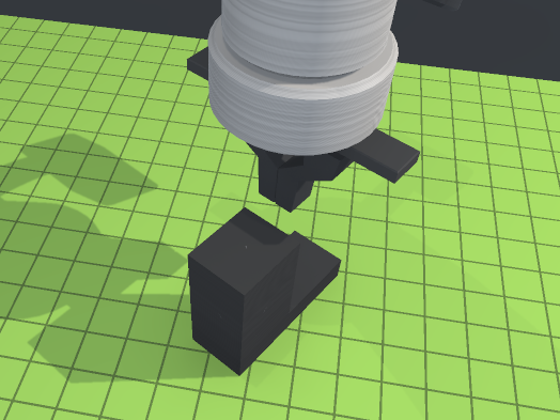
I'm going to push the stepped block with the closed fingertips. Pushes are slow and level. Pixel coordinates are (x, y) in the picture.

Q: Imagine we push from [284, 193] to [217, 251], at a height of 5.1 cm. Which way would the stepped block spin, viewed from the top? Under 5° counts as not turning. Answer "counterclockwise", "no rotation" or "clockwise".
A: counterclockwise
